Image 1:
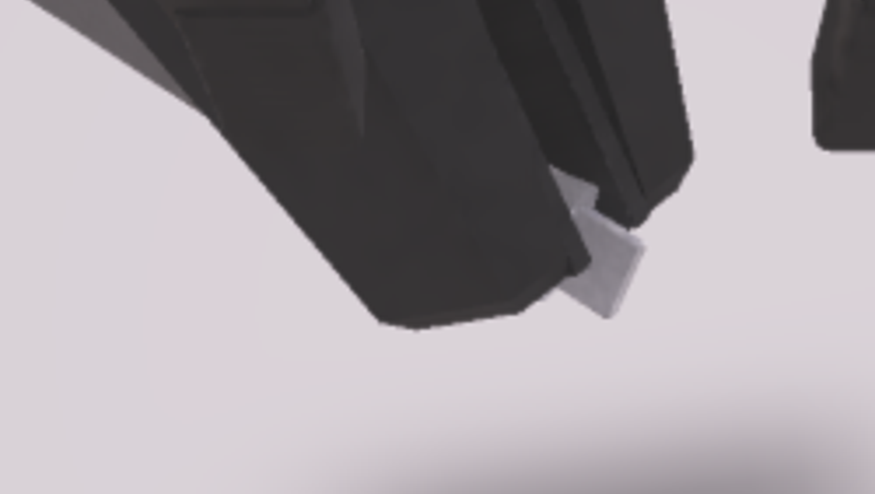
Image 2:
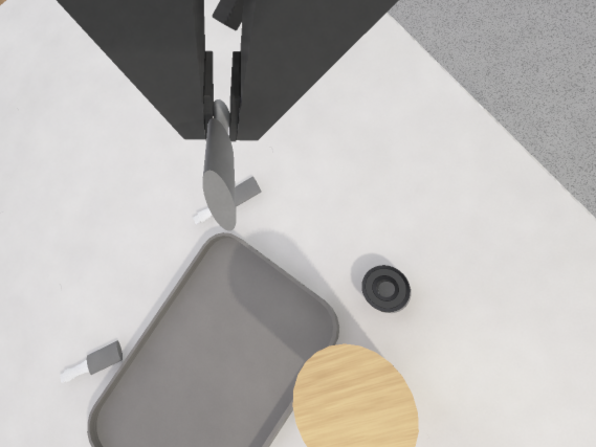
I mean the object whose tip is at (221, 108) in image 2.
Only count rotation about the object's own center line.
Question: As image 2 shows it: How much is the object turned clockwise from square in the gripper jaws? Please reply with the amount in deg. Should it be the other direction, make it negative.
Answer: -19.1
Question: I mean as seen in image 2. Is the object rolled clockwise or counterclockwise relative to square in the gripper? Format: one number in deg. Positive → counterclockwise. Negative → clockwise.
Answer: 19.1
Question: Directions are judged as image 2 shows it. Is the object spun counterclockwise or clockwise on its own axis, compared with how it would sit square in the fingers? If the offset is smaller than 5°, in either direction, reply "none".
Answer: counterclockwise
